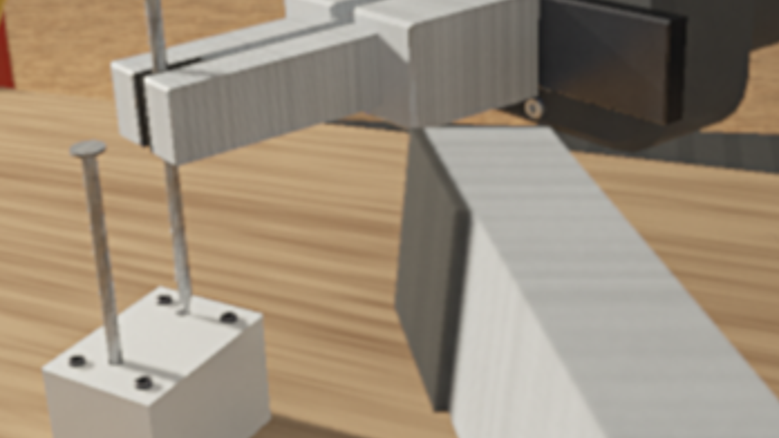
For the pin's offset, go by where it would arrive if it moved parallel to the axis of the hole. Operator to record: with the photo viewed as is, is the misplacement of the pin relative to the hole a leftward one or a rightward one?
Rightward

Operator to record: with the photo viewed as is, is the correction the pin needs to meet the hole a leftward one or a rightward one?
Leftward
